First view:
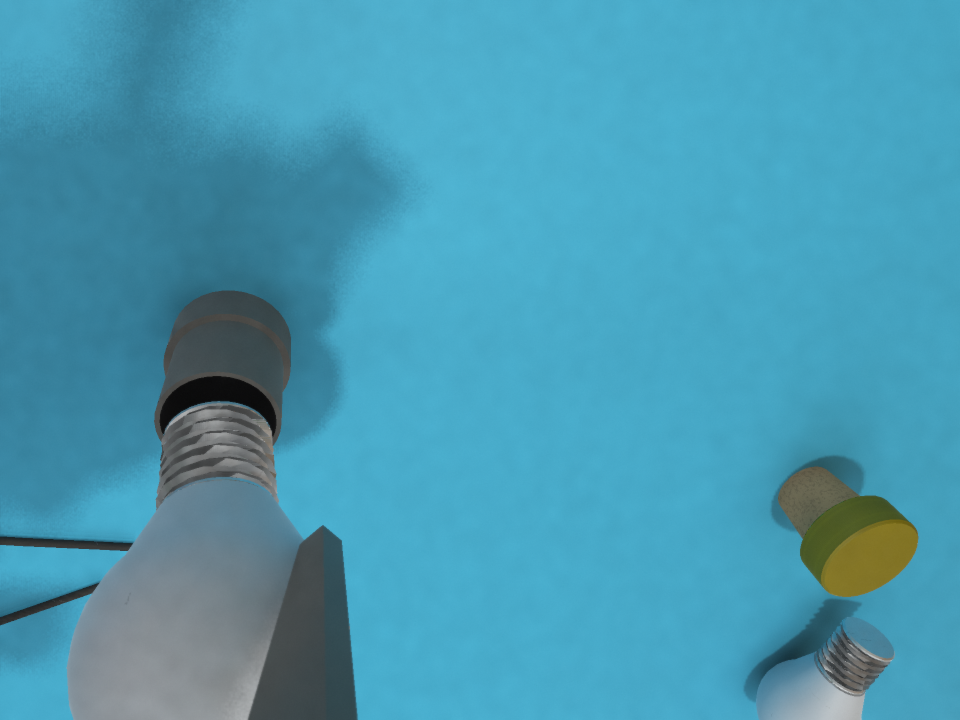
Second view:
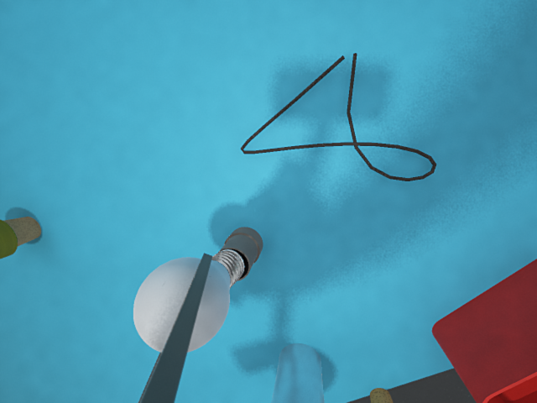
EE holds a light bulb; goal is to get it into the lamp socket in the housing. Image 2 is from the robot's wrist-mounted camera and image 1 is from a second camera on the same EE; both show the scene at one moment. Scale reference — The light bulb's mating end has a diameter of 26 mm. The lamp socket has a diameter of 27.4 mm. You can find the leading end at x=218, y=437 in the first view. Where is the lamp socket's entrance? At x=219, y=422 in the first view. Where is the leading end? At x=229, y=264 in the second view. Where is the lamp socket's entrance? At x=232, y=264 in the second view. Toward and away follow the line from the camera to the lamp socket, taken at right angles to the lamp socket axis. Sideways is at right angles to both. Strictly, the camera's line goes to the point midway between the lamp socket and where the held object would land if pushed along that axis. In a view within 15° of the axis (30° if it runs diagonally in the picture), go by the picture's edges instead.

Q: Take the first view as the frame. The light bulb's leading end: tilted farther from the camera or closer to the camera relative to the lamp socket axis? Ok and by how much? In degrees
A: Closer, 7.6°
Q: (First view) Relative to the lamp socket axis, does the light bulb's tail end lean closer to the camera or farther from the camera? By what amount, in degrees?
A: Farther, 7.6°
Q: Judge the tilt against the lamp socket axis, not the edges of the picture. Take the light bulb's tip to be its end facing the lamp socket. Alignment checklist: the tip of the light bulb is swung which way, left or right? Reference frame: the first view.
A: left
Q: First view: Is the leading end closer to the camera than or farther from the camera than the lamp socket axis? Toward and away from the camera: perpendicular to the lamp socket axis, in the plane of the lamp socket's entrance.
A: Farther
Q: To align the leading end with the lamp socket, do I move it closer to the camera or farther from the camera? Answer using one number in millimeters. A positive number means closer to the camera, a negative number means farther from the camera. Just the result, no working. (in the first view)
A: +2
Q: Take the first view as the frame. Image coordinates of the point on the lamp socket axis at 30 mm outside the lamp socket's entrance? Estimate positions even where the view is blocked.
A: x=205, y=504
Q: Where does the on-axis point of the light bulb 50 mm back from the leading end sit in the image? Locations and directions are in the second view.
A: x=191, y=296
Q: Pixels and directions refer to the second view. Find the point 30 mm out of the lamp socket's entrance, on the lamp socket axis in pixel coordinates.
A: x=217, y=286
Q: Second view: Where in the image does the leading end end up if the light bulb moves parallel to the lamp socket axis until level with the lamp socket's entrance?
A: x=231, y=262
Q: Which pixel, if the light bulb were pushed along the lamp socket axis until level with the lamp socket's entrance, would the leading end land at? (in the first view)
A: x=220, y=429
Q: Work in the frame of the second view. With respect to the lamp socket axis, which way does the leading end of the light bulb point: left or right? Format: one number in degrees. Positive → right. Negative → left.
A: +9.4
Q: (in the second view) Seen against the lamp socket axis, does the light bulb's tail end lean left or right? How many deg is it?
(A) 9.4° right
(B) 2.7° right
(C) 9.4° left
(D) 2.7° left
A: C
